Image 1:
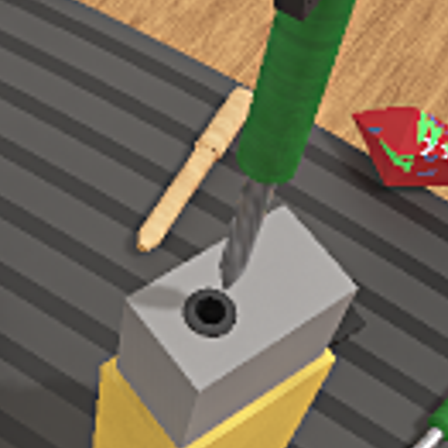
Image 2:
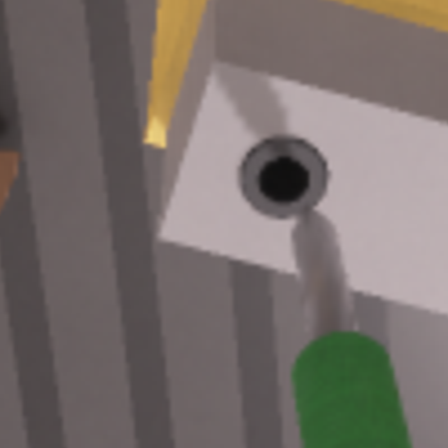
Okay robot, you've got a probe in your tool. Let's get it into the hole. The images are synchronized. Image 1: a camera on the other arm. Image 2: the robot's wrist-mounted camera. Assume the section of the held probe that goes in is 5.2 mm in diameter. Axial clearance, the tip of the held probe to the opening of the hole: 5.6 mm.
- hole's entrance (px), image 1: (210, 310)
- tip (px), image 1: (225, 289)
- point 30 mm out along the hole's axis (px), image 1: (234, 225)
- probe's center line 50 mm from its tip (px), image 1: (282, 112)
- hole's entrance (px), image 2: (283, 180)
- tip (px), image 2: (308, 206)
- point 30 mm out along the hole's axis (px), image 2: (289, 303)
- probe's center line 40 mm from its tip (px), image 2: (343, 383)
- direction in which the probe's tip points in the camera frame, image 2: [-0.02, -0.50, 0.87]
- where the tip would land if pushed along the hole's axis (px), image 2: (306, 185)
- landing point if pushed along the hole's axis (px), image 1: (221, 303)
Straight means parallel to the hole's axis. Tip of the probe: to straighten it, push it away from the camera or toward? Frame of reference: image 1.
Away
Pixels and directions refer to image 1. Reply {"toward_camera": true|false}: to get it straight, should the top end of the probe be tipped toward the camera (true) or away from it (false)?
{"toward_camera": true}
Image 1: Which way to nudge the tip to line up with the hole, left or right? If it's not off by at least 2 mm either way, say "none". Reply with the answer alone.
none
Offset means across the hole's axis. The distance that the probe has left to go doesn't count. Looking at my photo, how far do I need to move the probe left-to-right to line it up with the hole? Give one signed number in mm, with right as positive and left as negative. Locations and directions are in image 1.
-2 mm
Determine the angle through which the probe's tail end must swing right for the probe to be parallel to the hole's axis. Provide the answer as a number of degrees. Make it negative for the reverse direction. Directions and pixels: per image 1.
-1
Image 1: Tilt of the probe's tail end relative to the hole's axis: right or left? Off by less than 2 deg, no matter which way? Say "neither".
neither
